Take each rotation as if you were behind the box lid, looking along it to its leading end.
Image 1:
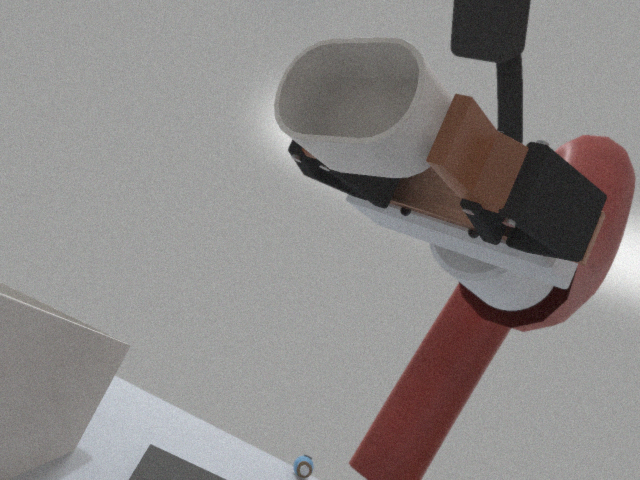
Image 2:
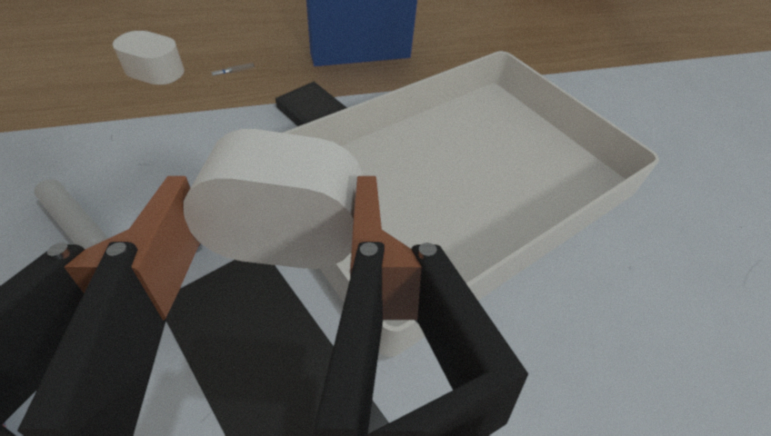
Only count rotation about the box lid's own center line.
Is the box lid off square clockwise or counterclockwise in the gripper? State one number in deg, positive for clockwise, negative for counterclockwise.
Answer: 9

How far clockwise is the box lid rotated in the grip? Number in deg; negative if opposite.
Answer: 9
